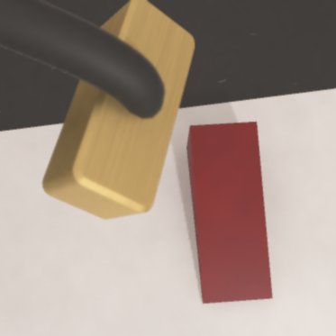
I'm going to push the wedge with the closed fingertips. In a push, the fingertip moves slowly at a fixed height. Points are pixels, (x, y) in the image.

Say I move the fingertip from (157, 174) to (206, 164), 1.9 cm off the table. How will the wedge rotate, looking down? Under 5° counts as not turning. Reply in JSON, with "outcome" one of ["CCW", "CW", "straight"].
{"outcome": "CW"}
